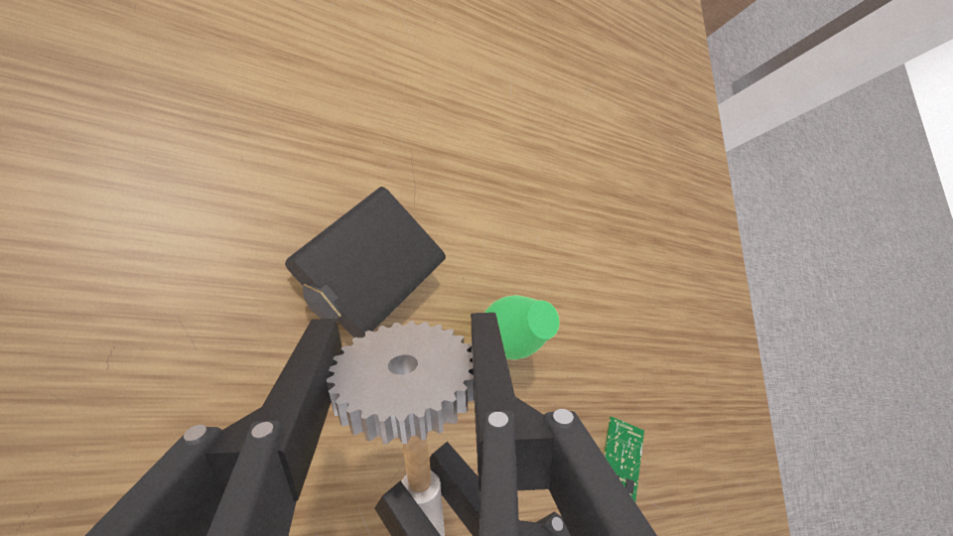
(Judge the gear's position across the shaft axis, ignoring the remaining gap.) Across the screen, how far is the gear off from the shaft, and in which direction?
0.9 mm to the left

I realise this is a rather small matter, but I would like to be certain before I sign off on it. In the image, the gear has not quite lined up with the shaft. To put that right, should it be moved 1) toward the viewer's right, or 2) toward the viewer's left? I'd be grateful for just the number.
1

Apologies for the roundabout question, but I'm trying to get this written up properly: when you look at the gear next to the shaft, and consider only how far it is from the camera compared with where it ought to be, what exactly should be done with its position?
Move it farther from the camera
